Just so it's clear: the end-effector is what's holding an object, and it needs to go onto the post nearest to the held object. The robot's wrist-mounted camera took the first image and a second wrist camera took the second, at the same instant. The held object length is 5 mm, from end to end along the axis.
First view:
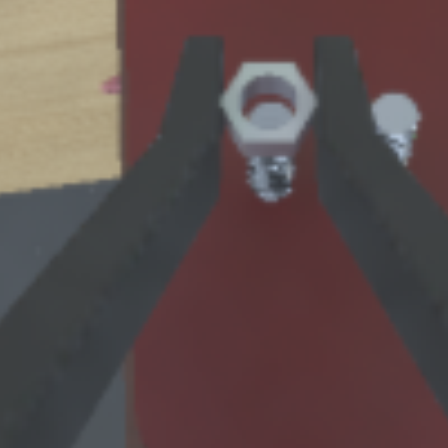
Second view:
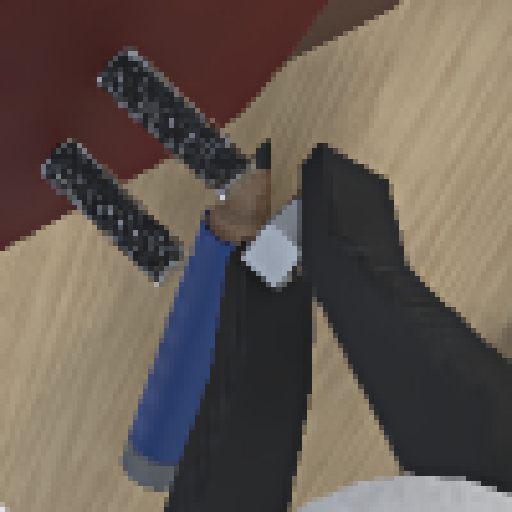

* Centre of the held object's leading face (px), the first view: [268, 119]
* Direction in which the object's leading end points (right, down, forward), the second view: [-0.72, -0.67, 0.18]
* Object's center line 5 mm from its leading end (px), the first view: [268, 102]
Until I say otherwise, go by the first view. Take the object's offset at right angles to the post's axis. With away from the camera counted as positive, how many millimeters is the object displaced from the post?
-2.2 mm
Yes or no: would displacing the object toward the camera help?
No
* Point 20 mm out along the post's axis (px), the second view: [372, 308]
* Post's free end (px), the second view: [239, 182]
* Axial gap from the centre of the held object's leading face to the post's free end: 6.2 mm
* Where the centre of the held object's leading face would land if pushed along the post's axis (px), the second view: [232, 185]
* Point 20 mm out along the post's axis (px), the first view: [272, 50]
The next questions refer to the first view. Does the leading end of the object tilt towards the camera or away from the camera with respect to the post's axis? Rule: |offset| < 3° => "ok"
ok
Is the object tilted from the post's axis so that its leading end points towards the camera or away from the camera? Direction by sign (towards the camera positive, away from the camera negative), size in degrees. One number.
0.0
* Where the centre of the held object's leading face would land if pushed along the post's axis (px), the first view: [268, 139]
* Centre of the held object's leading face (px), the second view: [273, 224]
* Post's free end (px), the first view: [271, 122]
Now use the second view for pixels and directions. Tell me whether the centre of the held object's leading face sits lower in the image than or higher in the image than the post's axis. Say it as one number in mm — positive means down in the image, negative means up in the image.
0.8
